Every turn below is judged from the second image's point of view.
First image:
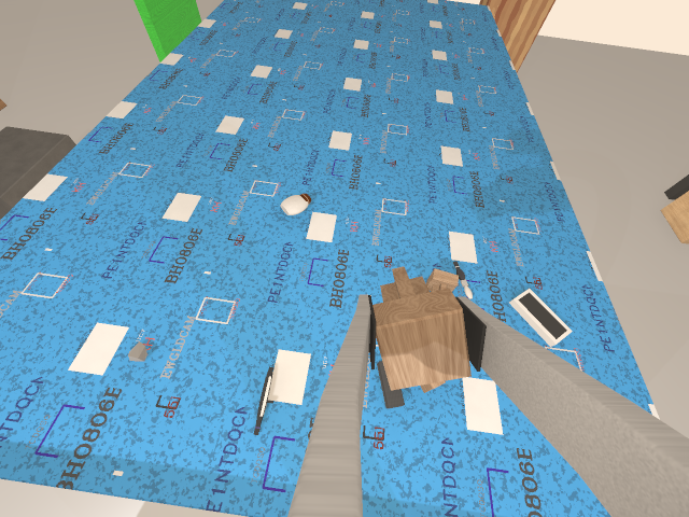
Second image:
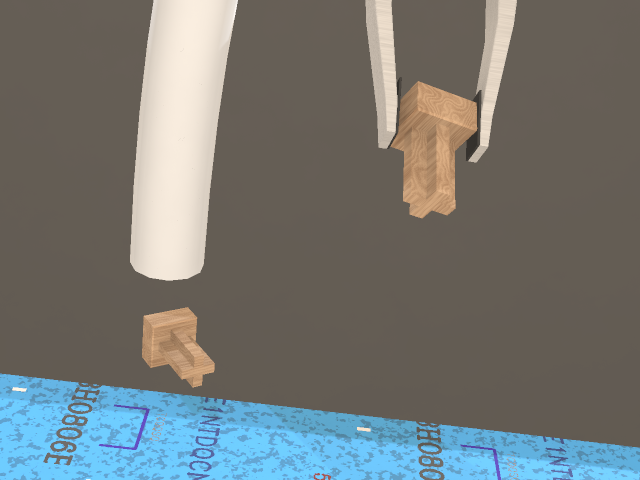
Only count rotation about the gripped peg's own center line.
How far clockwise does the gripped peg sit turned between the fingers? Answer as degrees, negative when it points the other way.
16
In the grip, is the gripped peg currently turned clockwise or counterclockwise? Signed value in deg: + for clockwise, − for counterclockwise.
16
